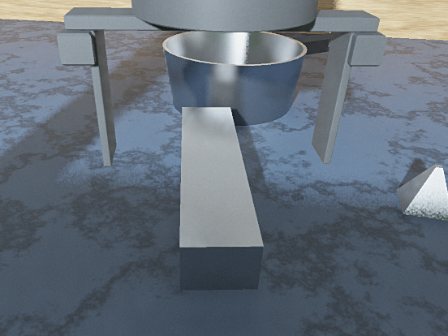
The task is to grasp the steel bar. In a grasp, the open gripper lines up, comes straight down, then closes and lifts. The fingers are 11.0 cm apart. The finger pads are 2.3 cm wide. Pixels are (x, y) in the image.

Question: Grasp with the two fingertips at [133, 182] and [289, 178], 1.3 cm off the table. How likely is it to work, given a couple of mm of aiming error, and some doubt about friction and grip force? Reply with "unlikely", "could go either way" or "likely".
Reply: could go either way
